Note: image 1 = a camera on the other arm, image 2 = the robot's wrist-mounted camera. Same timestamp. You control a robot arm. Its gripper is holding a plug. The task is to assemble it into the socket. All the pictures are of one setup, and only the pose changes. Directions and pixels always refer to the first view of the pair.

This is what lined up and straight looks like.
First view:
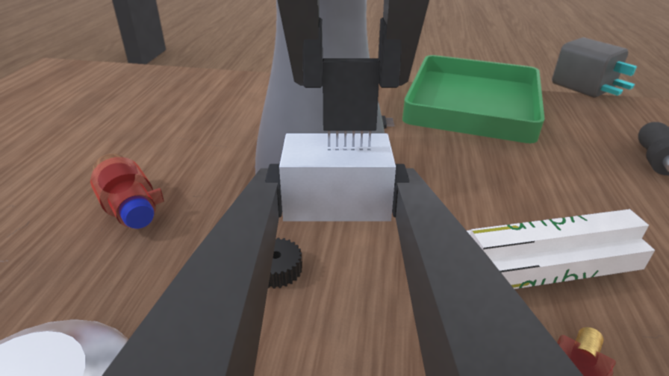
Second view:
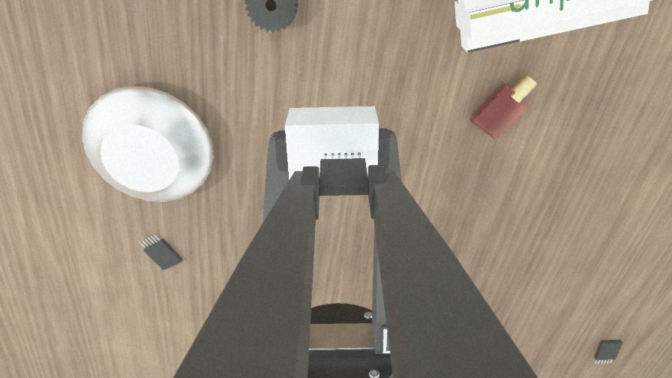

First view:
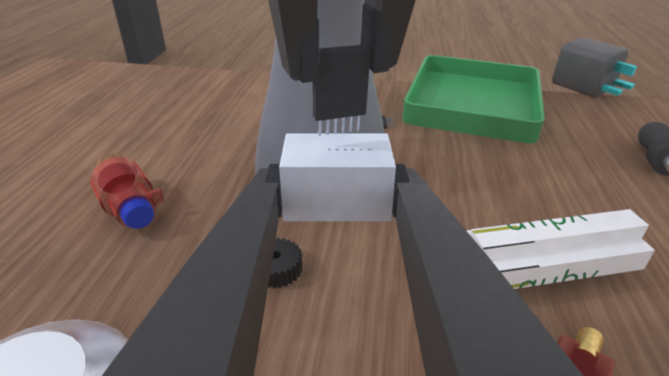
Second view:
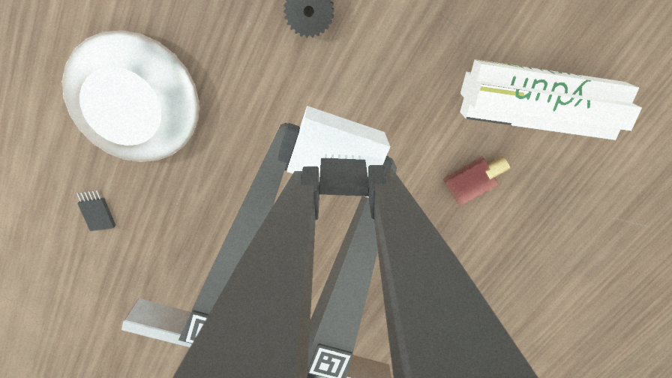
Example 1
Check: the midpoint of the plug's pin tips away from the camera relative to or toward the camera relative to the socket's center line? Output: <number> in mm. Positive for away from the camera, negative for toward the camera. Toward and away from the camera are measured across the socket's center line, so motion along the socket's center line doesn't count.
+4
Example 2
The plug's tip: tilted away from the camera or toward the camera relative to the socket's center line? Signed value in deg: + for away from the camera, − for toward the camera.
+5.2
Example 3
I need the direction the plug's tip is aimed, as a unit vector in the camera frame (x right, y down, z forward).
[-0.02, 0.80, 0.61]

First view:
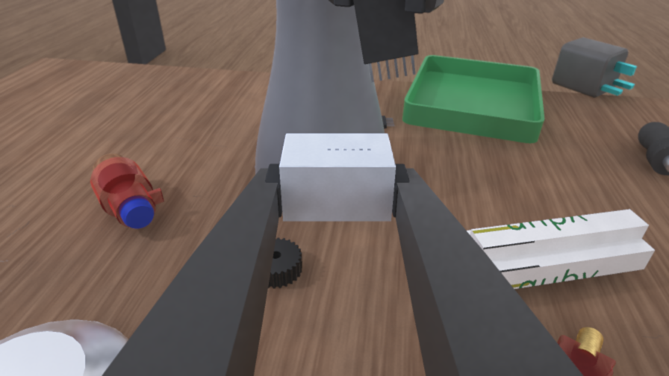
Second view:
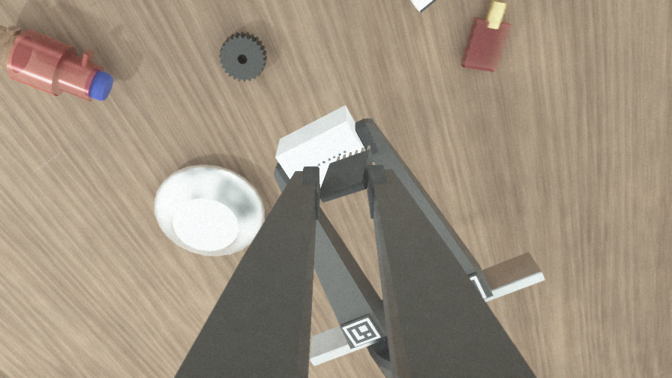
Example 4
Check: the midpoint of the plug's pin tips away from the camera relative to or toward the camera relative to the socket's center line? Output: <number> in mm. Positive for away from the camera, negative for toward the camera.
+8
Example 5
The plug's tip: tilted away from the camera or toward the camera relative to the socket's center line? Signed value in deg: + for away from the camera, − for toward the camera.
-0.1
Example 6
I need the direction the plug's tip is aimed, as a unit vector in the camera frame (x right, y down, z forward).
[0.20, 0.84, 0.50]

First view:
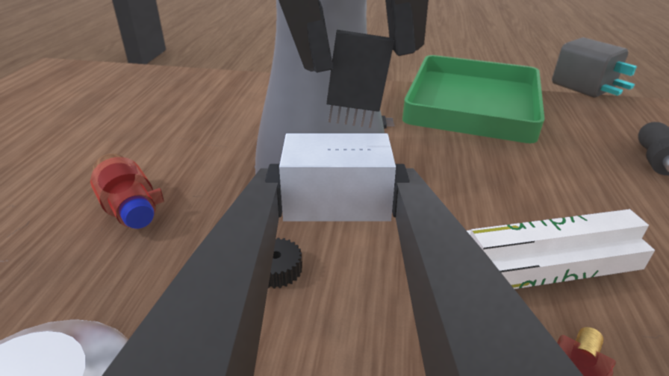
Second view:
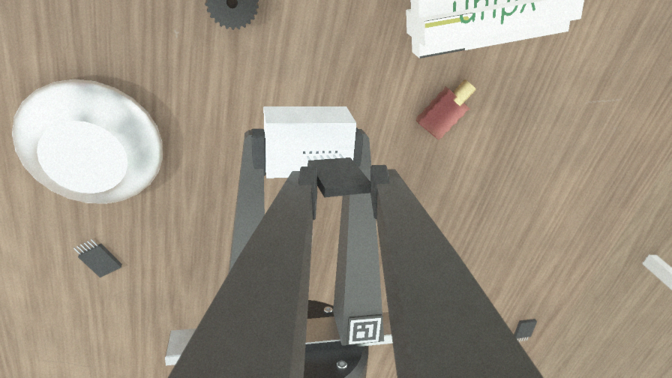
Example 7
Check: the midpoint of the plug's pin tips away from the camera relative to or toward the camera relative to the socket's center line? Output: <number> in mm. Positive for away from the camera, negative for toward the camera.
+2
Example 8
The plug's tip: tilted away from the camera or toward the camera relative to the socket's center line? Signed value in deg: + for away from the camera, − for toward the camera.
0.0
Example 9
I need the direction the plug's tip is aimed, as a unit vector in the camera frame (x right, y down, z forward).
[-0.14, 0.84, 0.53]

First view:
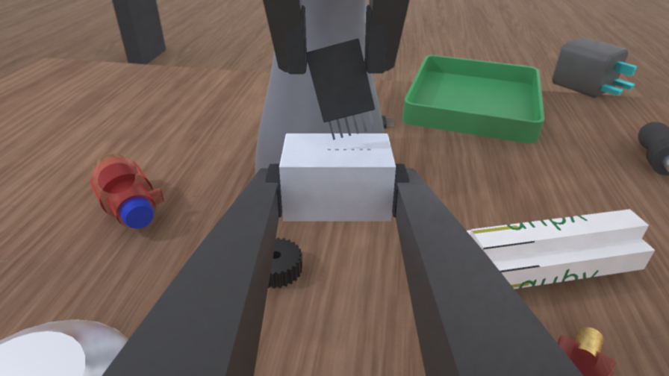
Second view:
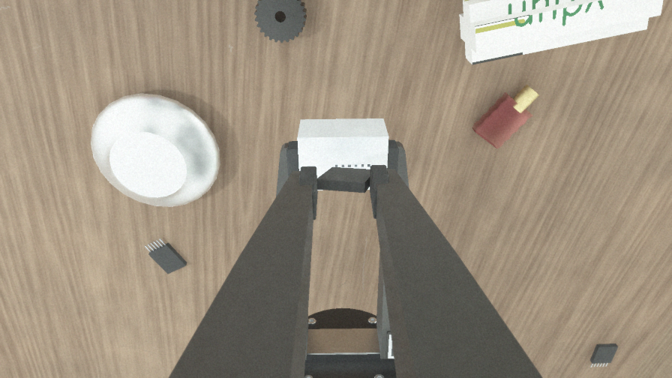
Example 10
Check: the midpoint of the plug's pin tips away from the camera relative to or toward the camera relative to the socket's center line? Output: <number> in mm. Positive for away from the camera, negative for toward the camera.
+1
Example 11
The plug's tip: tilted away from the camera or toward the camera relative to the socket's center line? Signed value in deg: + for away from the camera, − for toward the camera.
-14.3
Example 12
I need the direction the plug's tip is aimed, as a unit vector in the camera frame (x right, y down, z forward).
[0.25, 0.93, 0.28]
